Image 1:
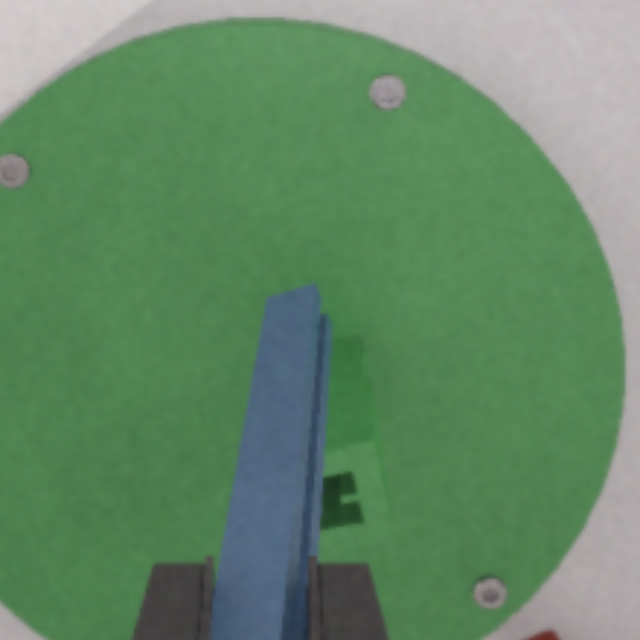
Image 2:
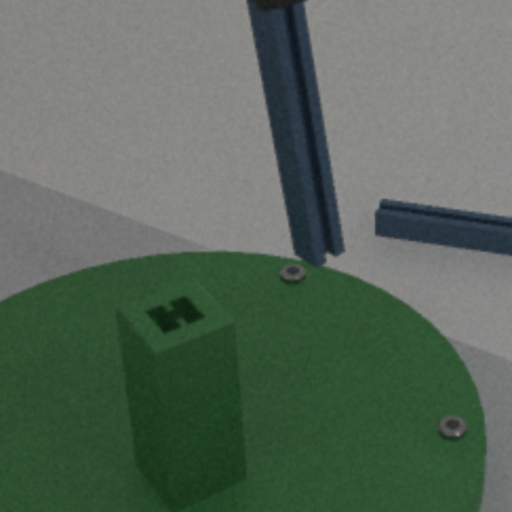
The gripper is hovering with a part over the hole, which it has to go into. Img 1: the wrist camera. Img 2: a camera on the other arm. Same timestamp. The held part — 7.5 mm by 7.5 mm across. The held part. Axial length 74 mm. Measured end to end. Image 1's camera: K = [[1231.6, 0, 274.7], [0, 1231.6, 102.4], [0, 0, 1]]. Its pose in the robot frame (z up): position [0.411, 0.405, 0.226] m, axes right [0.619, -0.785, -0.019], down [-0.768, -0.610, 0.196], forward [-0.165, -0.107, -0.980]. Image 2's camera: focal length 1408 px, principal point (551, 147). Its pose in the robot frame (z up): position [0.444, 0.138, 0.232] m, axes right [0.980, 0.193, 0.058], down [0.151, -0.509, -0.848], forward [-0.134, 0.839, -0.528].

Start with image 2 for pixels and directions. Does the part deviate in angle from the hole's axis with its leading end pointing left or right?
Right
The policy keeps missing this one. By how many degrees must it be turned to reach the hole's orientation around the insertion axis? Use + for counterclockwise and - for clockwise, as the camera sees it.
-7°
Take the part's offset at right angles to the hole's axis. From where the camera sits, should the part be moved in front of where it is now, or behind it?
in front
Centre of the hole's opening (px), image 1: (330, 503)
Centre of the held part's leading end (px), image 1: (299, 312)
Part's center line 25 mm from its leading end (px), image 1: (289, 402)
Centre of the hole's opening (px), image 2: (174, 313)
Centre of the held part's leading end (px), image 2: (319, 253)
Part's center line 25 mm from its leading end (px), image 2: (301, 151)
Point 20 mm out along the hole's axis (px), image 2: (166, 230)
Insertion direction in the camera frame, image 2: [-0.06, 0.85, 0.53]
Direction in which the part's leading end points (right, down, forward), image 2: [0.06, 0.85, 0.53]
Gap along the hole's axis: 2 mm
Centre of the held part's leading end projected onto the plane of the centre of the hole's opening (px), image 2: (320, 262)
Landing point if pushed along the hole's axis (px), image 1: (299, 306)
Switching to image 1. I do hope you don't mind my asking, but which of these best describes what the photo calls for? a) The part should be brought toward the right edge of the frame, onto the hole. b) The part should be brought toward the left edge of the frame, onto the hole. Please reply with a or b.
a
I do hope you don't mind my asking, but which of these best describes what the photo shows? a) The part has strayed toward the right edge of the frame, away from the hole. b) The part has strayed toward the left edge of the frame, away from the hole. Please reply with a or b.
b
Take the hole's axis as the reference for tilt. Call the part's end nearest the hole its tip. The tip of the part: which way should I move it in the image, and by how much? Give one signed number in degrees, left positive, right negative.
3°
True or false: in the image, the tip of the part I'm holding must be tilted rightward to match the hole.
False
